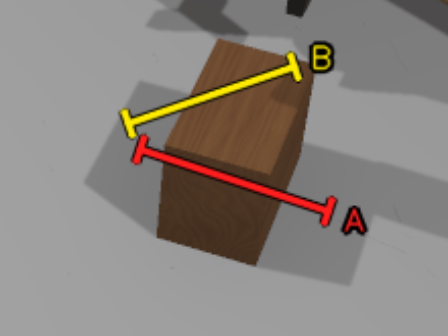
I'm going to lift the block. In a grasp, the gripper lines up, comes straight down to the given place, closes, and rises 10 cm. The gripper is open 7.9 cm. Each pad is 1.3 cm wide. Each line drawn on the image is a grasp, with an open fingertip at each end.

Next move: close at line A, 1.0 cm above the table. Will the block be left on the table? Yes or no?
No
